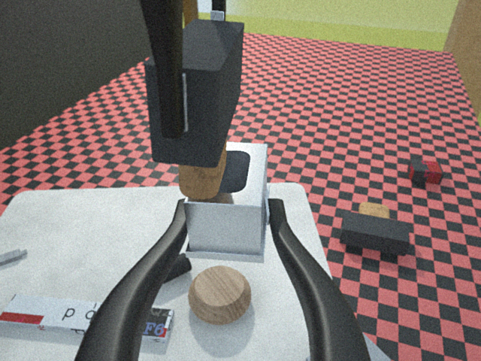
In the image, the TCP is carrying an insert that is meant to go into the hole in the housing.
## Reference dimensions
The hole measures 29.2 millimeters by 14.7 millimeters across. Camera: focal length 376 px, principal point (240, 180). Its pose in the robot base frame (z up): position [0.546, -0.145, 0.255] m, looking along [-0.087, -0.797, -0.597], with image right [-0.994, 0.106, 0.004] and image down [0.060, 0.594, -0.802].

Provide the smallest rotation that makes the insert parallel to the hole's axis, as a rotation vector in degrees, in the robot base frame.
[-3, 5, 0]

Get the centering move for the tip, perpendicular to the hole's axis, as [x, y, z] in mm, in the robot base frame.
[-10.1, -8.5, 0.2]

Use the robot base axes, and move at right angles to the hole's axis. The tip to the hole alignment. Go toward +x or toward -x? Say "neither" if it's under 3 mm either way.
-x

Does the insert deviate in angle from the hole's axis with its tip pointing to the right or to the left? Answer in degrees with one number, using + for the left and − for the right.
4

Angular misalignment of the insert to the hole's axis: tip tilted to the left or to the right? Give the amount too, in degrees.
4° left

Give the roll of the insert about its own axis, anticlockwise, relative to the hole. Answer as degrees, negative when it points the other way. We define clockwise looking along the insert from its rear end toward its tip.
0

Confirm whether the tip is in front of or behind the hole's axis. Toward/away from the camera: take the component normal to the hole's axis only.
in front

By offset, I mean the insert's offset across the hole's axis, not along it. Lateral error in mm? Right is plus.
-10 mm

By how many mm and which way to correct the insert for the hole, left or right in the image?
10 mm right

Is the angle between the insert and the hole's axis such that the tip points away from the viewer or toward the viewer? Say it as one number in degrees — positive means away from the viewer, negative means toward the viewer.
-3

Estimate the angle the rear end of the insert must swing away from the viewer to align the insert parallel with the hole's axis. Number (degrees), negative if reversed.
-3

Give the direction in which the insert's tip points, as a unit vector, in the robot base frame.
[0.06, 0.05, -1.00]

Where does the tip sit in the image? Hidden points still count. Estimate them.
(204, 177)

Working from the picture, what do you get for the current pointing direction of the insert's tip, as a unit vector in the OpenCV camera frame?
[-0.05, 0.83, 0.55]

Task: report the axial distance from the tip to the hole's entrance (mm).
3

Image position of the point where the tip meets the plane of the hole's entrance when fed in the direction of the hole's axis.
(204, 184)

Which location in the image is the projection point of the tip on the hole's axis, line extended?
(229, 162)
